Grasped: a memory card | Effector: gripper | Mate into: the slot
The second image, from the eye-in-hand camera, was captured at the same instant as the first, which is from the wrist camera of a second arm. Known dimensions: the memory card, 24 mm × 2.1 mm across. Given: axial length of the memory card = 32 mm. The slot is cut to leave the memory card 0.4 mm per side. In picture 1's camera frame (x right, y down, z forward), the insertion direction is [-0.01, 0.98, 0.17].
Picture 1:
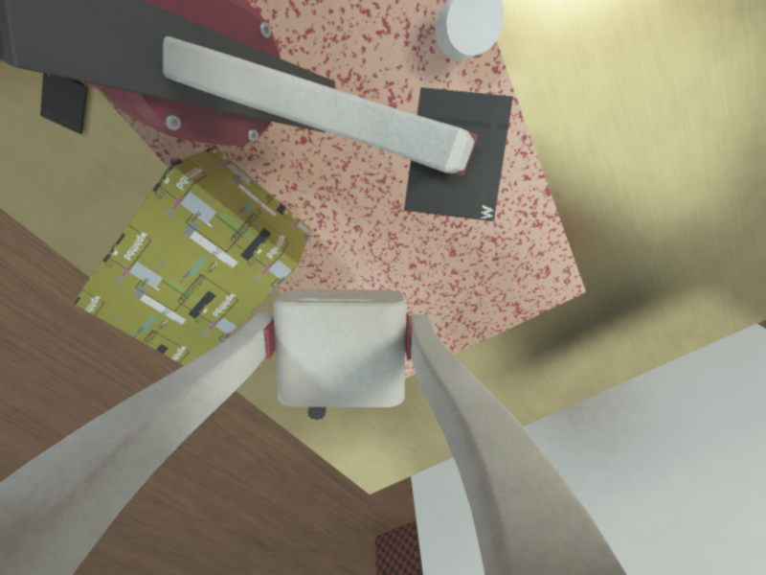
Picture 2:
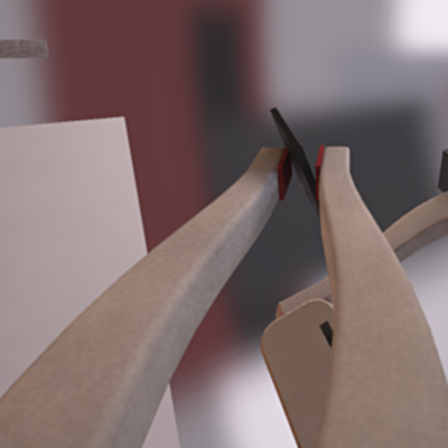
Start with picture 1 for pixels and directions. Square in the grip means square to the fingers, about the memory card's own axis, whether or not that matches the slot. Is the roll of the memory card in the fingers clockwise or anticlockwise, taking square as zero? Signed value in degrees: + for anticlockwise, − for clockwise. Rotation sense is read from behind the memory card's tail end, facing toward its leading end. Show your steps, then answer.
Across its leading end, its midline runs from (403,210) to (493,221)
Square in the fingers, that would run from (408,213) to (493,218)
So it's rolled about 25° anticlockwise
Answer: 25
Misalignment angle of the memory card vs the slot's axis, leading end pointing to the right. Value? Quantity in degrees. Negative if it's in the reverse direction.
-7
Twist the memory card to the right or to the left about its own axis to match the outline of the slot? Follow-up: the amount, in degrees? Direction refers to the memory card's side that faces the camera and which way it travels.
5 degrees right
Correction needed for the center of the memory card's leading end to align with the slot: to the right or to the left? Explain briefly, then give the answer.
Leading end at (448,215), slot at (337,299)
Gap along the axis ≈ 25.9 mm
Pushed straight in, it lands at (444,309)
Its miss has a component of 106.2 px to the right
Scale that way ≈ 3.35 px/mm
Offset = 106.2 / 3.35 = 31.7 mm
Answer: left
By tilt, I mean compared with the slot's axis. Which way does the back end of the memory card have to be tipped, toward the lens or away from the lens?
Toward the lens
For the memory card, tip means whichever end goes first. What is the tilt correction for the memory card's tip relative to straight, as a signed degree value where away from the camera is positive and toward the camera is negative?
+6°
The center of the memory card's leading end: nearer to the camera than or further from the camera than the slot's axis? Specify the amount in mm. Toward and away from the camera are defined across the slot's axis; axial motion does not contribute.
11.2 mm nearer
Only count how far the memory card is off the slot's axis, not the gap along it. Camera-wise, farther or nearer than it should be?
Nearer
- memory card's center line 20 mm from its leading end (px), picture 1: (459,139)
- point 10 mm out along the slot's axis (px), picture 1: (337,268)
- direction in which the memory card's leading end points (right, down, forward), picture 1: [-0.13, 0.99, 0.07]
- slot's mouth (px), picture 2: (343,360)
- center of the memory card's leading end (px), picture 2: (317,208)
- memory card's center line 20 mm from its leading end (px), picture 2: (297,159)
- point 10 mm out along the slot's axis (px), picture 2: (339,343)
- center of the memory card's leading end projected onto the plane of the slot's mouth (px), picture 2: (328,257)
